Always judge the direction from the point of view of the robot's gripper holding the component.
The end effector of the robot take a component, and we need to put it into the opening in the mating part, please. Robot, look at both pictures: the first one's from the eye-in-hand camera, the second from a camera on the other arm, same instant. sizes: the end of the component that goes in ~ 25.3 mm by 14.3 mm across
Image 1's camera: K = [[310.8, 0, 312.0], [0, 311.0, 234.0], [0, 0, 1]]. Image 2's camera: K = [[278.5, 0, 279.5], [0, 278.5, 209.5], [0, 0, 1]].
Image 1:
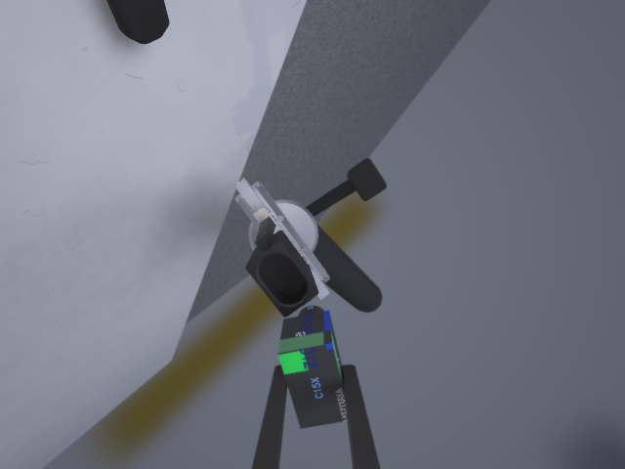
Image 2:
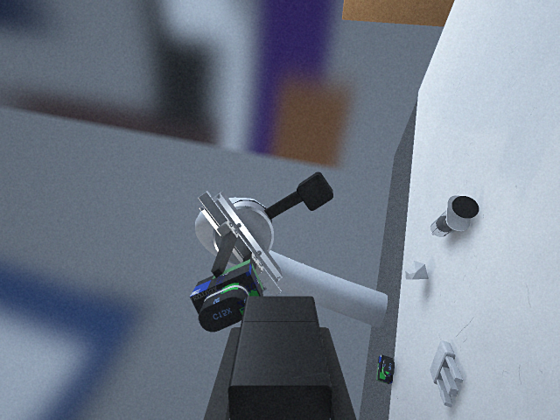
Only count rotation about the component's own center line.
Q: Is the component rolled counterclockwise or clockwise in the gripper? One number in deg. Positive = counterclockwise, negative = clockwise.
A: 12.0
